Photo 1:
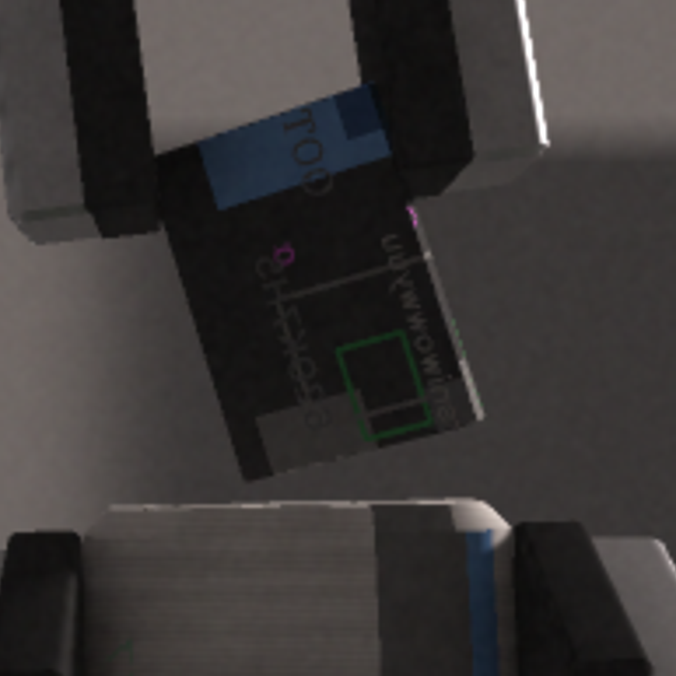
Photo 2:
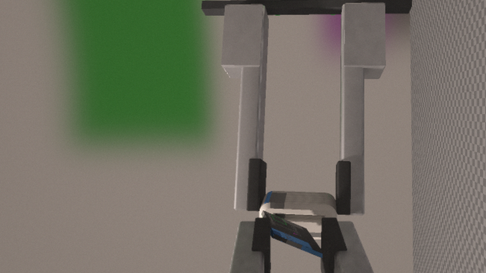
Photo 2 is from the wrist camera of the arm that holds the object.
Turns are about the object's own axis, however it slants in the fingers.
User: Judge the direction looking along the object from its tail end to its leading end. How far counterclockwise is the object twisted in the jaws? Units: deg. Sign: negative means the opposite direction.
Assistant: -25.7

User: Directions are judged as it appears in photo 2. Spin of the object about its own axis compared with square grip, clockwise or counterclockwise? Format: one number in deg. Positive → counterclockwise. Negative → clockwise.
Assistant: -25.7
